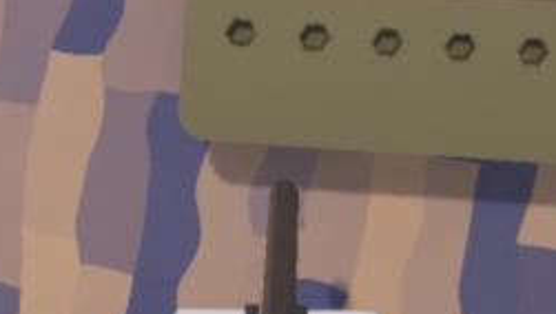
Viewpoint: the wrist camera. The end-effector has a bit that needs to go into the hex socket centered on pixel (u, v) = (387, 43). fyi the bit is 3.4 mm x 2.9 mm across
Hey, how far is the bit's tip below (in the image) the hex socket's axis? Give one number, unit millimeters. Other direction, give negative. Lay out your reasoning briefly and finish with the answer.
Tip at (284, 191), hex socket at (387, 43)
Gap along the axis ≈ 37.0 mm
Pushed straight in, it lands at (277, 111)
Its miss has a component of 67.4 px down in the image
Scale that way ≈ 6.93 px/mm
Offset = 67.4 / 6.93 = 9.7 mm
Answer: 9.7
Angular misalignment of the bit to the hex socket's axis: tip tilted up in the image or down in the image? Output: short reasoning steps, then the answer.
Tip at (284, 191)
20 mm back along its center line: (280, 266)
If it were straight, that would be at (289, 251)
The difference has a component of 15.1 px down in the image
At about 9.36 px/mm, that's 15.1 / 9.36 = 1.6 mm
Its rear end leans asin(1.6 / 20) = 5° that way, so its tip points up in the image
Answer: up
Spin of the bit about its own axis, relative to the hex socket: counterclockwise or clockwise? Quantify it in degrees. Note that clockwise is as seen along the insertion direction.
4 degrees counterclockwise
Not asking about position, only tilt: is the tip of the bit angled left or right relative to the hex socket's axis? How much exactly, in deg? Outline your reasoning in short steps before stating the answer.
Tip at (284, 191)
20 mm back along its center line: (280, 266)
If it were straight, that would be at (289, 251)
The difference has a component of 8.5 px left
At about 9.64 px/mm, that's 8.5 / 9.64 = 0.9 mm
Its rear end leans asin(0.9 / 20) = 3° that way, so its tip points right
Answer: 3 degrees right
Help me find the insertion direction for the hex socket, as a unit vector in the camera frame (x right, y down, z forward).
[0.00, -0.09, 1.00]
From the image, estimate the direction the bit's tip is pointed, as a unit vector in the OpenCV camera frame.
[0.04, -0.17, 0.98]
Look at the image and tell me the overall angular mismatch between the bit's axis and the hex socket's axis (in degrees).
5
